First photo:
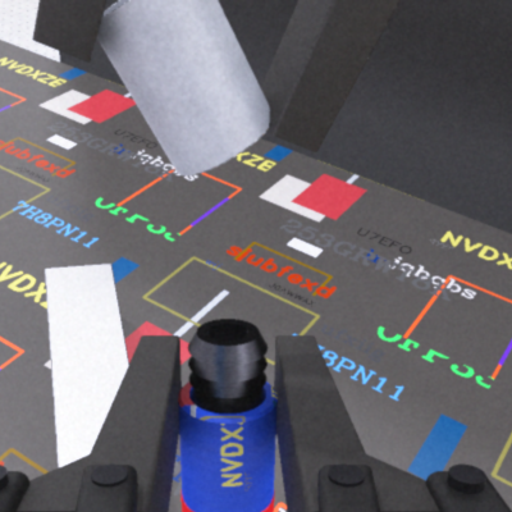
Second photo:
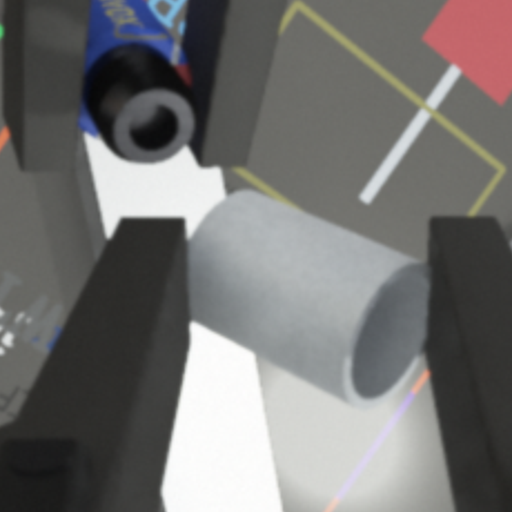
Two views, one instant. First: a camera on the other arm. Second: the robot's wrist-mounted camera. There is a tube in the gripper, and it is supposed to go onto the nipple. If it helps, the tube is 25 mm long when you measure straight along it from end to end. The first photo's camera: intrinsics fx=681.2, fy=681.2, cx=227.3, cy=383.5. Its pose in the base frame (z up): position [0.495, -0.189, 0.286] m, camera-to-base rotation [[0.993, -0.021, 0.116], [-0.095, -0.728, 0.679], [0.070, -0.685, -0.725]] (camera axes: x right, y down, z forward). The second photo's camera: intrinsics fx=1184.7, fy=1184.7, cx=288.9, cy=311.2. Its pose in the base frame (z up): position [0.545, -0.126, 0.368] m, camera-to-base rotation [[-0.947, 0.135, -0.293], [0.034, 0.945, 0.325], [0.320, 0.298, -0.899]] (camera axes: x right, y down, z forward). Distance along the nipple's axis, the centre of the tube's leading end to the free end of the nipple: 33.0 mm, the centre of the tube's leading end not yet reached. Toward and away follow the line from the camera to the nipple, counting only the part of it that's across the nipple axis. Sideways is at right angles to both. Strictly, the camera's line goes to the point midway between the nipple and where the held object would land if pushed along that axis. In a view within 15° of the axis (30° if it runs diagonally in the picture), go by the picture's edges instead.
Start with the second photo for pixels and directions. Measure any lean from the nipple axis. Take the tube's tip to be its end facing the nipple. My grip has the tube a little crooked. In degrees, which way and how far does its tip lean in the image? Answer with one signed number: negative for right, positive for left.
26.9°
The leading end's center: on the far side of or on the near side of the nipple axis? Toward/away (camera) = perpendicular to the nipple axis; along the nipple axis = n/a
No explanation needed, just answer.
far side
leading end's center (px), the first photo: [225, 145]
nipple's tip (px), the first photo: [227, 331]
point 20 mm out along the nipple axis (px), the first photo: [227, 226]
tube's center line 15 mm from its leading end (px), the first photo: [178, 57]
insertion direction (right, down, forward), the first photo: [0.00, 0.87, 0.50]
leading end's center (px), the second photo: [227, 259]
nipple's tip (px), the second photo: [154, 128]
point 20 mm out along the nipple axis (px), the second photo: [194, 194]
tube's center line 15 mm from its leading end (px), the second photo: [321, 303]
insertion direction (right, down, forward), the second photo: [-0.35, -0.56, 0.75]
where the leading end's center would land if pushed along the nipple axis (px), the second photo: [155, 140]
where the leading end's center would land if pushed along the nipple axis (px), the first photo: [225, 327]
